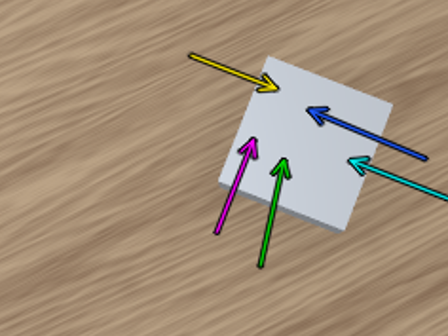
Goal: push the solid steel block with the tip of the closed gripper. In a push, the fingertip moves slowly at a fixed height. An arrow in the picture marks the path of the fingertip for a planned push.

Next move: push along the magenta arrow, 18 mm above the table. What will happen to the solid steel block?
It slides, and turns clockwise by about 35° (seen from above).
